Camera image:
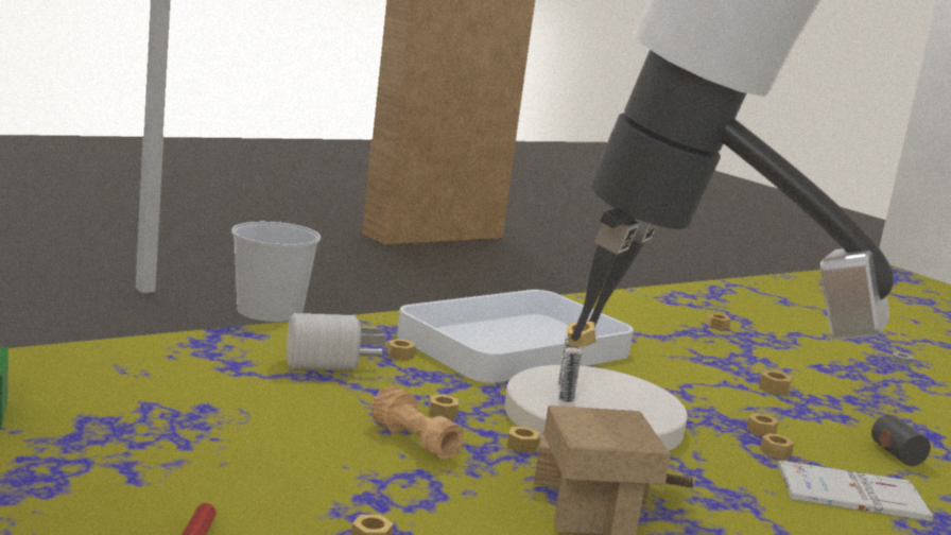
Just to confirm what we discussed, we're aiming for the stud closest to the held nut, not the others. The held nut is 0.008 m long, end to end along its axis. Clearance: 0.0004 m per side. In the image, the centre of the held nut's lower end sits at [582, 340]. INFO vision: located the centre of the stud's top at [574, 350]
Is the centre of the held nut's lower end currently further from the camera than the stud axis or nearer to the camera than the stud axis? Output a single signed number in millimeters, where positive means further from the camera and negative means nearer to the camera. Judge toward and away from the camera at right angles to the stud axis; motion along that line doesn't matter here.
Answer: -1
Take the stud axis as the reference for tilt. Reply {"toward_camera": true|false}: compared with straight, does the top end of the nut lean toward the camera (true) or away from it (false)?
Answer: {"toward_camera": true}
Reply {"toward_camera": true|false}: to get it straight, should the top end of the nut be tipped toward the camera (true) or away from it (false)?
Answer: {"toward_camera": false}
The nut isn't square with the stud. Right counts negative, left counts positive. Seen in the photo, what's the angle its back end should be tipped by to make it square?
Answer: -15°
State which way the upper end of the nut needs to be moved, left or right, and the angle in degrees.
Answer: Right, 15 degrees
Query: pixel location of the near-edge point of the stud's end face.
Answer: [573, 353]
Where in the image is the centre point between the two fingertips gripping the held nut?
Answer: [581, 335]
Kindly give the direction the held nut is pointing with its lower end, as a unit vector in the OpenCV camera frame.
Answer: [0.16, 0.90, 0.40]
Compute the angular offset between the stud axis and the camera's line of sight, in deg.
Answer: 71
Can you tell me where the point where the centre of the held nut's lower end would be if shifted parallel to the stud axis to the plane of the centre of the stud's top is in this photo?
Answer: [580, 352]
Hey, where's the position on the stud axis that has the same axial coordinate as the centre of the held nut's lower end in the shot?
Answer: [575, 338]
